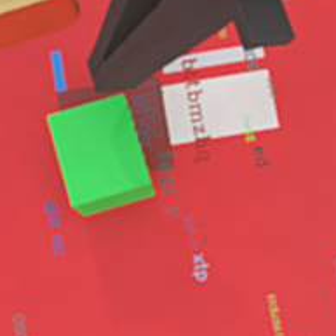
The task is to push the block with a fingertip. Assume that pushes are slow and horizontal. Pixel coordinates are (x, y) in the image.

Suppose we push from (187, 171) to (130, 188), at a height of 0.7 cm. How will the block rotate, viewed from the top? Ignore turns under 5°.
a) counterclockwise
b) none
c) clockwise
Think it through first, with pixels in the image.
In the image, it goes mostly left.
The center of mass is at (103, 157). Projected to the push's height, it's at (106, 161).
The push's line passes below the center of mass.
Pushing left, below the center of mass, turns it clockwise.
Answer: c
